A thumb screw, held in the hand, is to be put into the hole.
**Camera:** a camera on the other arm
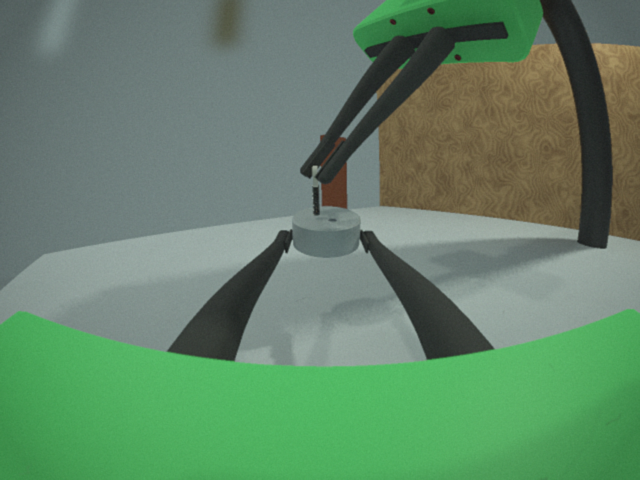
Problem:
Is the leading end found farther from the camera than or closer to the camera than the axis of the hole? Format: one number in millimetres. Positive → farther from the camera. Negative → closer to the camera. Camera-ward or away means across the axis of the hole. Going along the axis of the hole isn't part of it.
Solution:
1
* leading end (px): [316, 214]
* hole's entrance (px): [332, 219]
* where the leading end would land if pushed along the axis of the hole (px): [316, 219]
